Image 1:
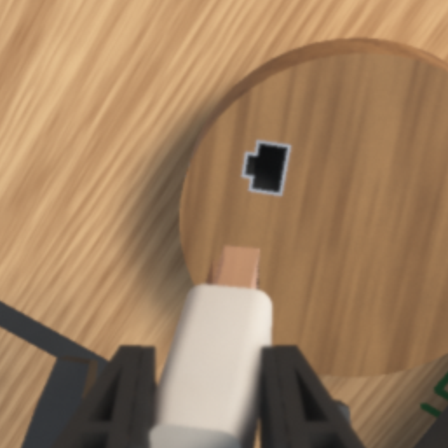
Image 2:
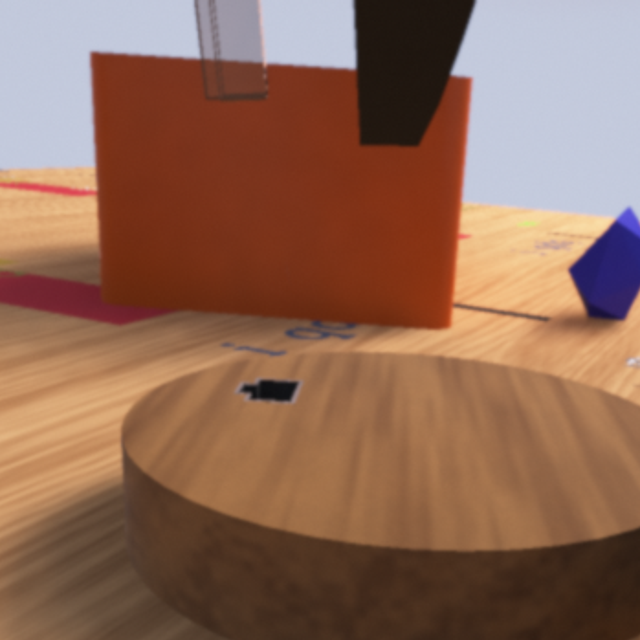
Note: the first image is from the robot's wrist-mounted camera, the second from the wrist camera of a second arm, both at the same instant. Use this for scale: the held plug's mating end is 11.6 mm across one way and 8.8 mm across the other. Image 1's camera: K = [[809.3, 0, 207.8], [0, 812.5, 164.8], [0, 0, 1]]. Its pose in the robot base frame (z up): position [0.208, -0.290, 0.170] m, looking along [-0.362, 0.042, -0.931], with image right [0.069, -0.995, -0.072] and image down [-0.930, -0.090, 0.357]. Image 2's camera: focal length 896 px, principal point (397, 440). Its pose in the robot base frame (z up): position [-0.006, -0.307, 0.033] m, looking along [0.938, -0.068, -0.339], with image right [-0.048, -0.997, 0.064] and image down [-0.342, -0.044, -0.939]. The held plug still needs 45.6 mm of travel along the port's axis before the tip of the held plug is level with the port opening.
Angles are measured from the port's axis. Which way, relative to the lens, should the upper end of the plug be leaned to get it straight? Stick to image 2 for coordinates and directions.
Away from the lens
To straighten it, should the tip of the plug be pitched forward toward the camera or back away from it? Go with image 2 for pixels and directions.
The tip should be pitched forward toward the camera.
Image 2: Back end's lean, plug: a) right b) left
b
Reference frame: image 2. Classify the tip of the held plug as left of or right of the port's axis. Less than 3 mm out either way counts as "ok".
Left
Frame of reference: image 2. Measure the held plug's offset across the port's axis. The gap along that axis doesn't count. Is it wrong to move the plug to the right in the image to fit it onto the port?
No
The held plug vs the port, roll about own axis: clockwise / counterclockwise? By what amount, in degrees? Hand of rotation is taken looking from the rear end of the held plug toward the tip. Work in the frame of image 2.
8° counterclockwise
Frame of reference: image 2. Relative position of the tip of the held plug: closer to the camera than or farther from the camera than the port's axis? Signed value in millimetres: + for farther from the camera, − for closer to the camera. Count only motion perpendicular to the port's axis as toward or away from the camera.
-3.4
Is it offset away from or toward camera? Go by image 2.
Toward
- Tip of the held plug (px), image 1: (241, 272)
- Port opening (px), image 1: (269, 168)
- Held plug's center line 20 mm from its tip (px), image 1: (225, 339)
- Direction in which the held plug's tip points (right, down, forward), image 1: [0.17, -0.45, 0.88]
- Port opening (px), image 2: (274, 390)
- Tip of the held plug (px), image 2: (244, 97)
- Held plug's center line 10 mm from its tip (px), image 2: (237, 21)
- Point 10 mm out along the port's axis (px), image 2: (275, 331)
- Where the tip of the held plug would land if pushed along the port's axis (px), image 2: (243, 395)
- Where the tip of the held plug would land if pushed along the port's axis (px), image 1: (248, 181)
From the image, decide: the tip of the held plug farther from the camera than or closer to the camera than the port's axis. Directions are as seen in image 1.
Farther
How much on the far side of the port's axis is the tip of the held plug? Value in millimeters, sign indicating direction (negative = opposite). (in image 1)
3.6
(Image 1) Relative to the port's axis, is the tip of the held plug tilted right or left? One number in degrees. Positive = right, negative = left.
6
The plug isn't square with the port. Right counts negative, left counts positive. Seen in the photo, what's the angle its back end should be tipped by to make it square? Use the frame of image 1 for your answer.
-6°
